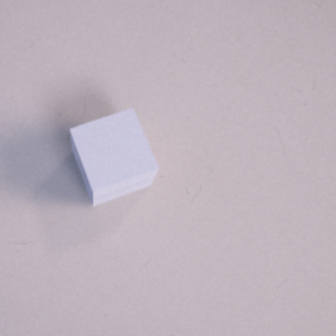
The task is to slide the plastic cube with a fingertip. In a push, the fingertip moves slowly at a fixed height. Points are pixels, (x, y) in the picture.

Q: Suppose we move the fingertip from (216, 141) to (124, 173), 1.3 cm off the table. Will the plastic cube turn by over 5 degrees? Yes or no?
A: Yes

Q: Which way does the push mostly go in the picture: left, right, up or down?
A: left
